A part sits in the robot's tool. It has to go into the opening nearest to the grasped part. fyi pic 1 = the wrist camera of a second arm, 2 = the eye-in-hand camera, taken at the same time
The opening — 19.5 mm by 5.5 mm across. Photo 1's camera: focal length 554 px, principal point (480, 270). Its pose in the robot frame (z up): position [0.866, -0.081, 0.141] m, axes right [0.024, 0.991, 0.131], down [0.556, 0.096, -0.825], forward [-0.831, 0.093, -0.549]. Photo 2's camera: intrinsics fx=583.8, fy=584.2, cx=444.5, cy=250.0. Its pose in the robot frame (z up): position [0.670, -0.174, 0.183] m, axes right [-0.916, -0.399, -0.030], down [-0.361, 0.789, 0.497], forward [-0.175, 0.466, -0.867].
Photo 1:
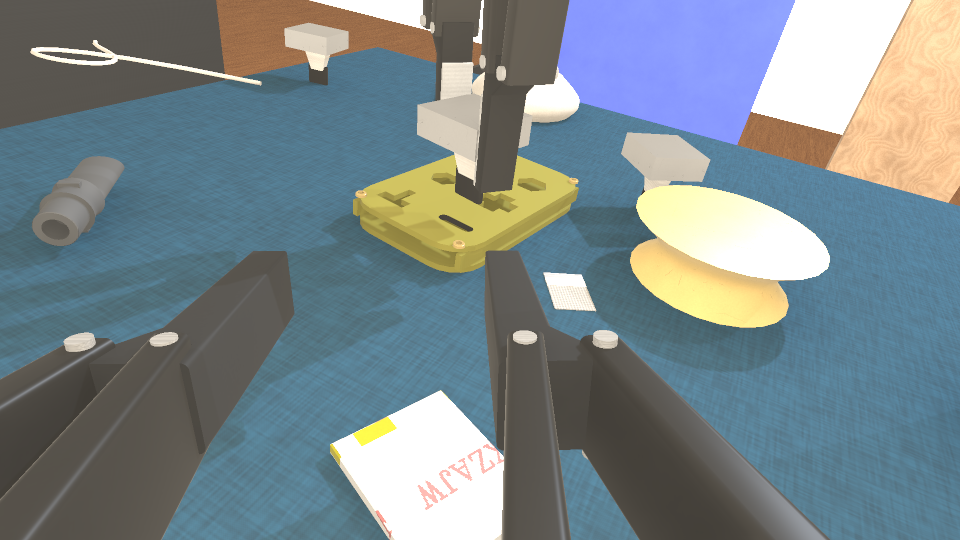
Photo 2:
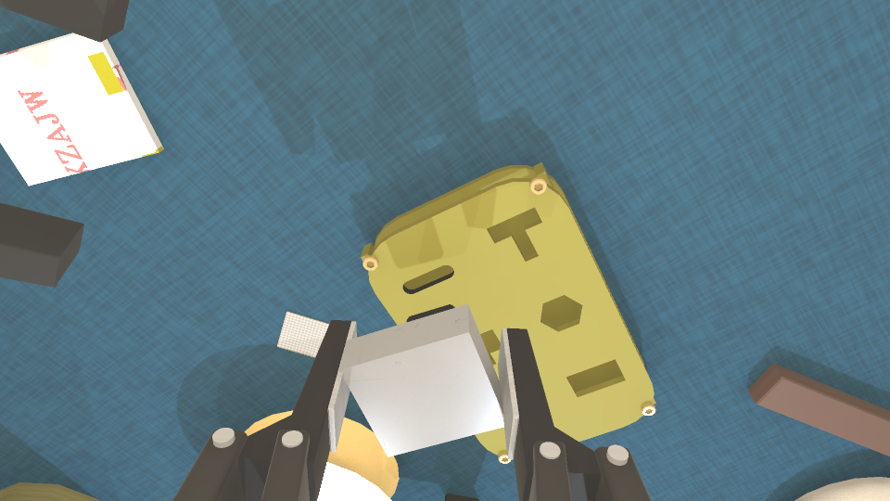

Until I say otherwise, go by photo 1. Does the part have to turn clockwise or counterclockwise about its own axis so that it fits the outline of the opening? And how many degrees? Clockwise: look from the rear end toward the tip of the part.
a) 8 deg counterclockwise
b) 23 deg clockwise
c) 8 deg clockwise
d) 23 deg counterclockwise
a
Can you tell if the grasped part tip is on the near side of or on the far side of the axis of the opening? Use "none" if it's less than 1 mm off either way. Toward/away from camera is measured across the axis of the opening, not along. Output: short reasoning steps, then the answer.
Photo 1: tip at (468, 197), opening at (455, 223)
Photo 2: tip at (430, 313), opening at (428, 279)
Let g be the gap along the axis, d the offset away from photo 1's camera, and s the offset to the right in photo 1
s ≈ 4.3 mm
In photo 1 it looks 12.5 mm out along the axis: 0.88 g + 0.48 d = 12.5
In photo 2 it looks 2.1 mm across the axis (right is positive): 0.93 d - 0.36 s = 2.1
Solving: g = 12.1 mm, d = 3.9 mm
=> Far side
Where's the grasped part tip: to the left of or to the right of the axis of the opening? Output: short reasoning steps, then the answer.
Tip at (468, 197), opening at (455, 223)
Gap along the axis ≈ 12.1 mm
Pushed straight in, it lands at (465, 220)
Its miss has a component of 9.1 px right
Scale that way ≈ 2.11 px/mm
Offset = 9.1 / 2.11 = 4.3 mm
=> Right
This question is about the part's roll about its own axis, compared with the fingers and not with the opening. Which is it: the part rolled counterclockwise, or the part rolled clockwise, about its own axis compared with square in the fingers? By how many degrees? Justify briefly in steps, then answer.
Across its tip, its midline runs from (456, 191) to (480, 203)
Square in the fingers, that would run from (462, 190) to (474, 205)
So it's rolled about 23° counterclockwise
=> Counterclockwise, 23 deg
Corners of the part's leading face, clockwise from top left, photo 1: (454, 192), (458, 190), (482, 203), (478, 204)
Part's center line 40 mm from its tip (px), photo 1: (475, 112)
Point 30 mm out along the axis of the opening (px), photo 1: (463, 163)
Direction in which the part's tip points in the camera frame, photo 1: [-0.08, 0.83, 0.55]
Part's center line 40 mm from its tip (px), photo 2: (426, 396)
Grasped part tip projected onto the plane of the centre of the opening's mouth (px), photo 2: (432, 293)
